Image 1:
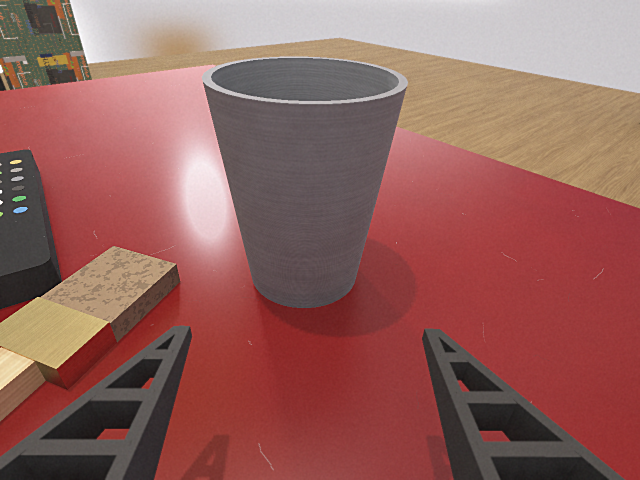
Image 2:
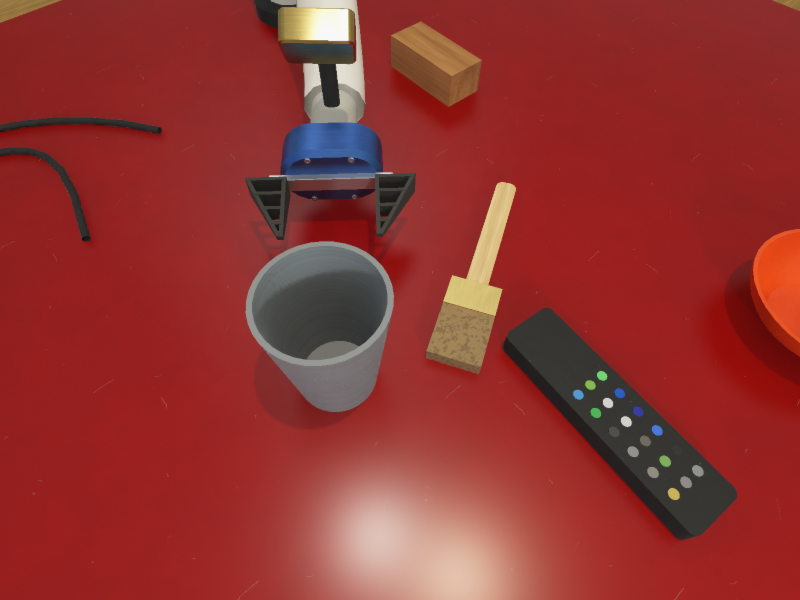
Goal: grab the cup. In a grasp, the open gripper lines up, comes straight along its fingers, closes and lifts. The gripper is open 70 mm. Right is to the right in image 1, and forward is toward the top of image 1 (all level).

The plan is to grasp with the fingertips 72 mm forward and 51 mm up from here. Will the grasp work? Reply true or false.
false
